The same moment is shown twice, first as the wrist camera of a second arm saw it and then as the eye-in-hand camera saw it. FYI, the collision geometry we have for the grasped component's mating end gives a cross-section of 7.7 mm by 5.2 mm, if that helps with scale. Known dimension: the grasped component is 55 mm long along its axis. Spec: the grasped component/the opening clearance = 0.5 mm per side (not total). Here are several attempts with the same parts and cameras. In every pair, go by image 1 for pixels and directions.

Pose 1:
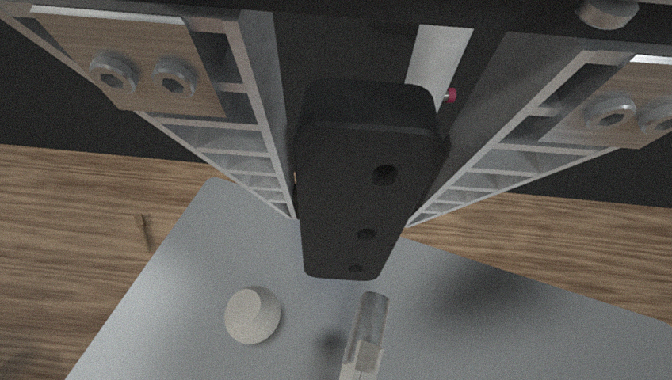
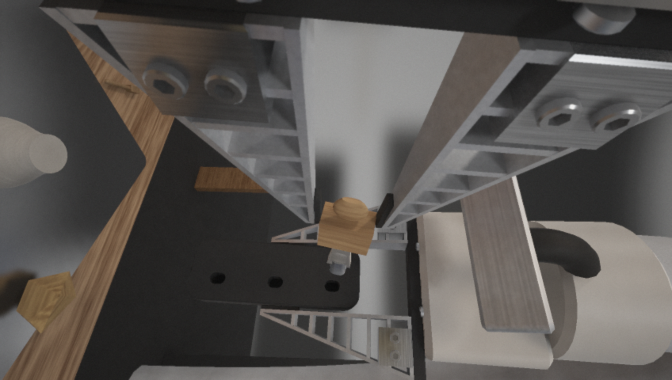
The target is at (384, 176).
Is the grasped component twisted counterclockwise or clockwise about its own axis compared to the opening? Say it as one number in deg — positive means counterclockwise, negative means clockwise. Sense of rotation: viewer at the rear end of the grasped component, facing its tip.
-9
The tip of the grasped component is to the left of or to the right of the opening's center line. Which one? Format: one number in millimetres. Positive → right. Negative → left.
-3
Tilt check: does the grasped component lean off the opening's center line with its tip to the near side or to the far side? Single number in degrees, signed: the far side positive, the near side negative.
+4
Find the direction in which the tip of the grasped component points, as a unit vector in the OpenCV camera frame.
[0.30, -0.76, 0.58]
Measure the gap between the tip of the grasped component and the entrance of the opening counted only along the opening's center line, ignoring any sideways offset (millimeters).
30 mm

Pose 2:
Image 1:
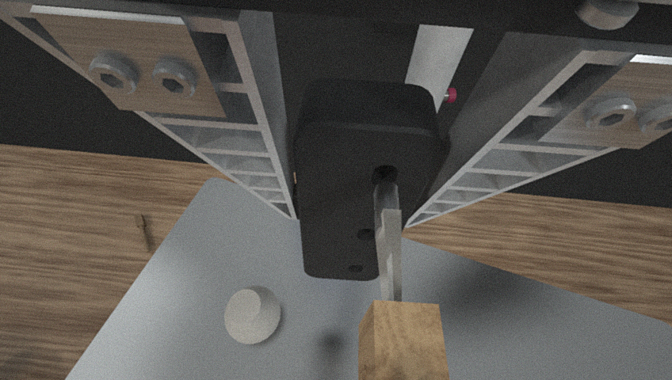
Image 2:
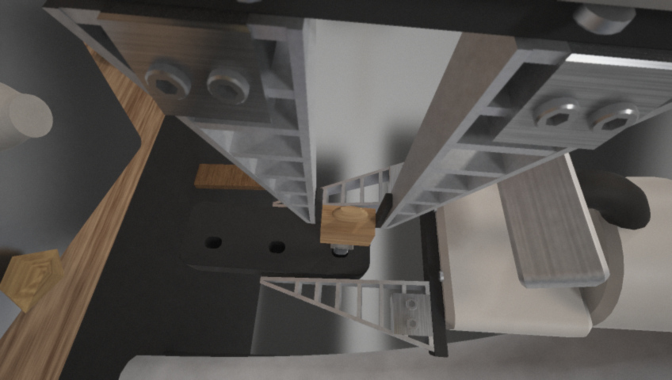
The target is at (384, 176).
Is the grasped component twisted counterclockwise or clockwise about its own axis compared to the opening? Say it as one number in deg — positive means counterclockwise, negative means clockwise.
0
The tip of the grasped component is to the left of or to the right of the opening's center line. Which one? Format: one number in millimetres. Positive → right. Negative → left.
0
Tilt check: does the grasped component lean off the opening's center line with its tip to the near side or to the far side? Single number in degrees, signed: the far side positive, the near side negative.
0
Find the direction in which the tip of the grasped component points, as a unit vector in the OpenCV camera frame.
[0.05, -0.82, 0.58]
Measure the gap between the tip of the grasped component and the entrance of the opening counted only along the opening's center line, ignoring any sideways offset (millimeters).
4 mm

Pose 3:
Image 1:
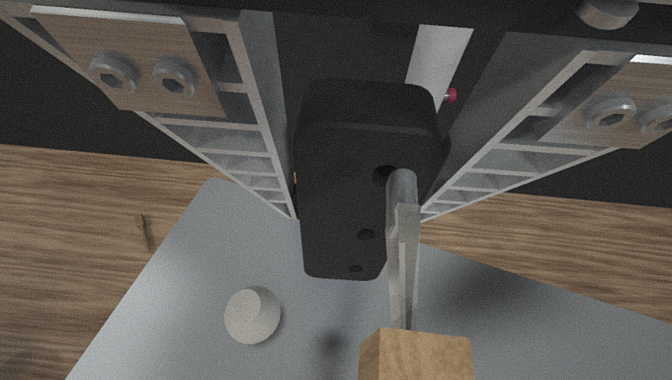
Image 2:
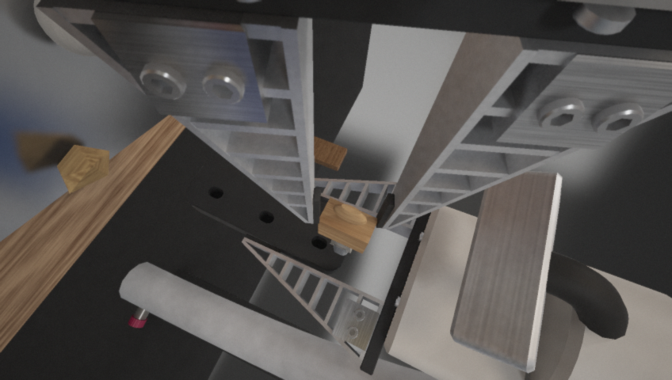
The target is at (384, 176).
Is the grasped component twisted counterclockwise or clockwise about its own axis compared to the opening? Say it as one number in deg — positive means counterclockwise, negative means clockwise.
0
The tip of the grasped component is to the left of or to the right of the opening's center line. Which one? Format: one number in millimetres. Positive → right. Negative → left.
+3
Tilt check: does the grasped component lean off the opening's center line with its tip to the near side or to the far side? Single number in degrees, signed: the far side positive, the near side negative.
-1
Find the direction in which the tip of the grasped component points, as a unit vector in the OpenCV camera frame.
[0.11, -0.83, 0.55]
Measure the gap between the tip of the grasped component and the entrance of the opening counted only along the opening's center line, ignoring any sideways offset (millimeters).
10 mm

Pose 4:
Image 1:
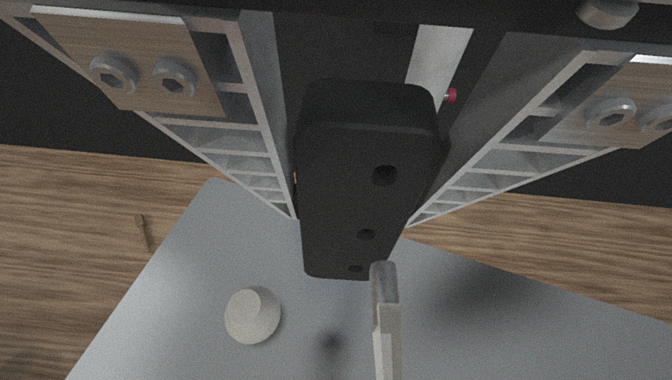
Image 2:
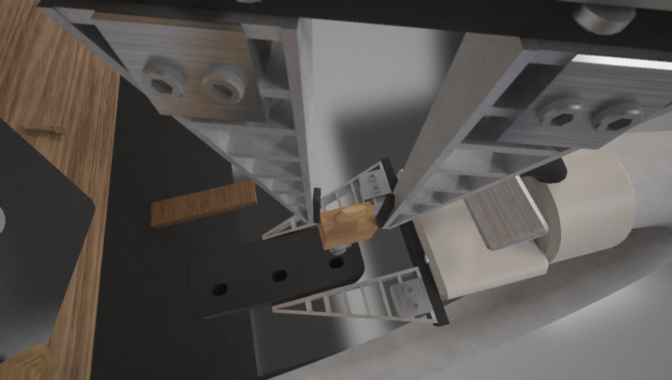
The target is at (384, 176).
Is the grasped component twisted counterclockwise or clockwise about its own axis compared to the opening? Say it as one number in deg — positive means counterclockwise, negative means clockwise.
+2
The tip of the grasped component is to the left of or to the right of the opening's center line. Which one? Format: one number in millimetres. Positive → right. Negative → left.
-1
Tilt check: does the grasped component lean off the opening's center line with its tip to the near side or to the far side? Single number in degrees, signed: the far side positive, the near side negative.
+2
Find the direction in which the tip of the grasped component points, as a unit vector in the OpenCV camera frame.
[0.04, -0.80, 0.60]
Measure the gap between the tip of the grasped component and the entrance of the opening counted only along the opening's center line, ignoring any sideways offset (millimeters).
24 mm

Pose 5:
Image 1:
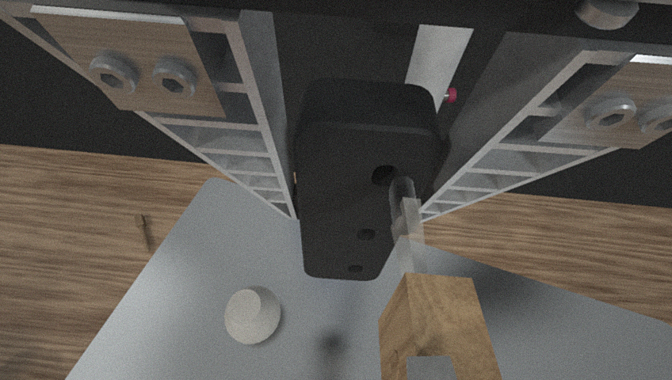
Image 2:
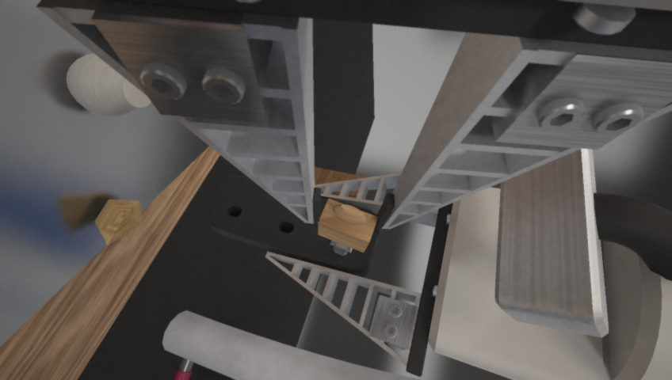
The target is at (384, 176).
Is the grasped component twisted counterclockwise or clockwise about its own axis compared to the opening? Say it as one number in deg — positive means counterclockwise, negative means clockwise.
-2
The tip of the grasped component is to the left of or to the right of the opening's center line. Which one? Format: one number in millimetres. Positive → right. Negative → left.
+4
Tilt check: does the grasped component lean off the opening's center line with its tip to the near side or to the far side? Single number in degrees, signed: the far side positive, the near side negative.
+8
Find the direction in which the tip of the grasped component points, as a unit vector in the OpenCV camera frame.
[0.04, -0.72, 0.69]
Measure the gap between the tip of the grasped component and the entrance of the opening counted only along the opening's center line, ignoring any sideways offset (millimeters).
3 mm
